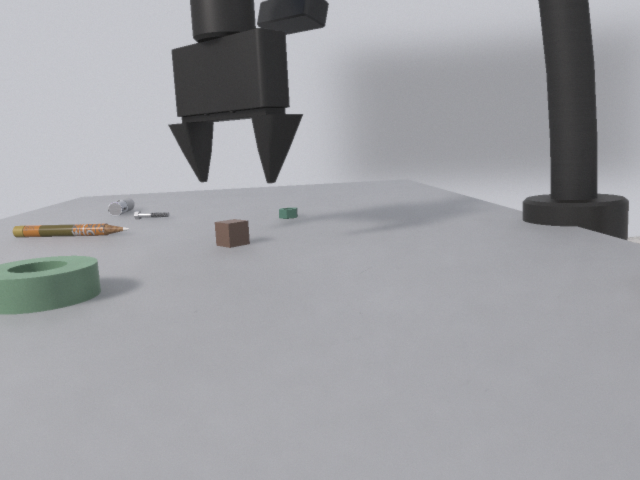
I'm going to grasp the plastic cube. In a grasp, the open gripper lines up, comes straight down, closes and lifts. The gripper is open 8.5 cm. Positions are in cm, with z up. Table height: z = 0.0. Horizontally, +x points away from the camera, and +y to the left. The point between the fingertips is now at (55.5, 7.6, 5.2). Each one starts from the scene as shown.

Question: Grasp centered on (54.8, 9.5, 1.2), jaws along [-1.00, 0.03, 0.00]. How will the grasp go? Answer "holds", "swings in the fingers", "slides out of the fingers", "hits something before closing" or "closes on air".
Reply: slides out of the fingers

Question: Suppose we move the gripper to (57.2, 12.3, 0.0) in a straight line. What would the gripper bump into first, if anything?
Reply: The plastic cube

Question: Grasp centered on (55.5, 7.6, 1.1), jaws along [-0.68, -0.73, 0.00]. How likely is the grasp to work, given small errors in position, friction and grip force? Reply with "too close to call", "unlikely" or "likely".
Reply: likely

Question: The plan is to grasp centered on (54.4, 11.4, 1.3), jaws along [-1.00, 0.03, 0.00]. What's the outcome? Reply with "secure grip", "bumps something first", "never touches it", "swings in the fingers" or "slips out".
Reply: never touches it

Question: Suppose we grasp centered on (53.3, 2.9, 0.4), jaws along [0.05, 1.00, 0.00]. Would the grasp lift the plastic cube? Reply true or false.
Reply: false

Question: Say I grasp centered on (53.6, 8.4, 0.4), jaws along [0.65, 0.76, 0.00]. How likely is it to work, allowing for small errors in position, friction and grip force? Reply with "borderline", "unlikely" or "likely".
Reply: likely

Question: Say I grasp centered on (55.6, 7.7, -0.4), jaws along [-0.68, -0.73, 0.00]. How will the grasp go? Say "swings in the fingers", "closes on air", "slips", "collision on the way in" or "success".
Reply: collision on the way in

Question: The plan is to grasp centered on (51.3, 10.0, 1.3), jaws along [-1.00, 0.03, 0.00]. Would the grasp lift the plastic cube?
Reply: No.

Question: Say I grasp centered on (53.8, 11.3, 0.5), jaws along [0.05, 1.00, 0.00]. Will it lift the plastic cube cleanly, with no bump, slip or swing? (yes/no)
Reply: no

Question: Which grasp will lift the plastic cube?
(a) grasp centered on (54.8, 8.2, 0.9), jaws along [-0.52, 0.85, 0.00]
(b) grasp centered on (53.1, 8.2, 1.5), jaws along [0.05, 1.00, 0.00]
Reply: (a)
